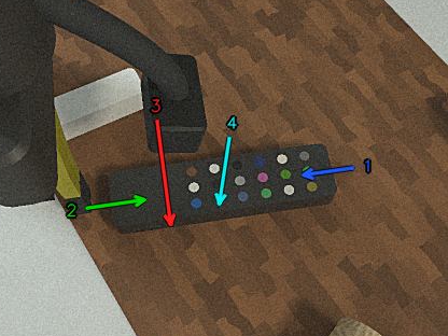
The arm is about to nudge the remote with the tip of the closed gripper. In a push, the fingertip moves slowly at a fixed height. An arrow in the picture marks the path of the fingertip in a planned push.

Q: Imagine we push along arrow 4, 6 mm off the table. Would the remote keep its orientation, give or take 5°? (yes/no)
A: yes
